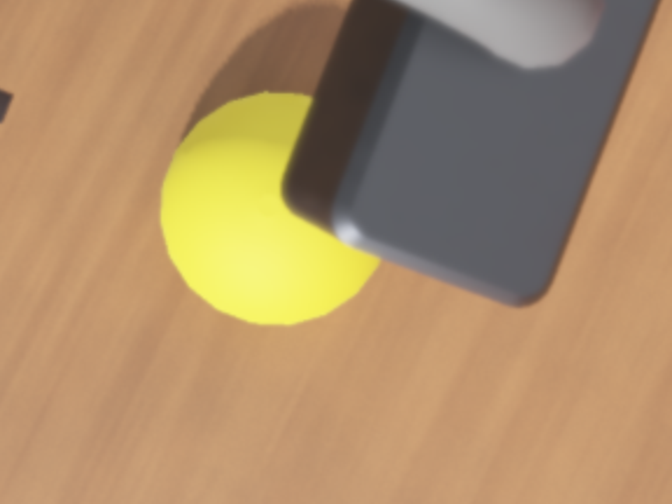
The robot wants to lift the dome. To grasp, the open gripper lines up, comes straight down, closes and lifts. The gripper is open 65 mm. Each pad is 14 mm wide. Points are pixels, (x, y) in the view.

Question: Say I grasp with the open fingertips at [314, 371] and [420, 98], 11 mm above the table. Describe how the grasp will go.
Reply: It slips out of the fingers as they lift.
